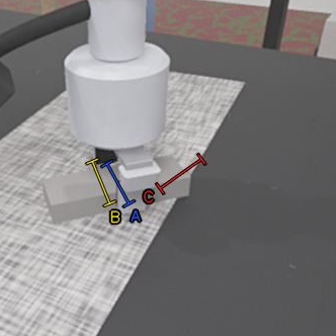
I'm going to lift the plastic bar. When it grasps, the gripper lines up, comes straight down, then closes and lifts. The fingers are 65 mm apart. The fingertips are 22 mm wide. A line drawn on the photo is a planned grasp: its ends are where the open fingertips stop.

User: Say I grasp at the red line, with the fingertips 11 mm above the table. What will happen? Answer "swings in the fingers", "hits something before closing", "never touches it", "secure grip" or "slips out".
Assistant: hits something before closing
